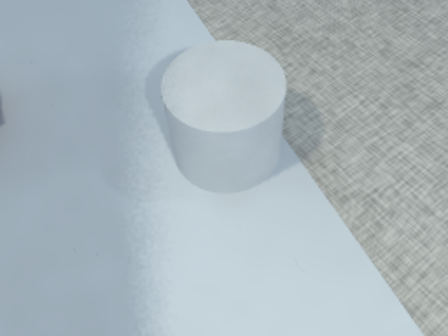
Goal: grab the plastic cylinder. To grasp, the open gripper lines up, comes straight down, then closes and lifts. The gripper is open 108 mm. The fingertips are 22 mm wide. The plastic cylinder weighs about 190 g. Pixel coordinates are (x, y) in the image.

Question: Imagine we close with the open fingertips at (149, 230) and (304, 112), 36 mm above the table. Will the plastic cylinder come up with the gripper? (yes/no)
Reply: no
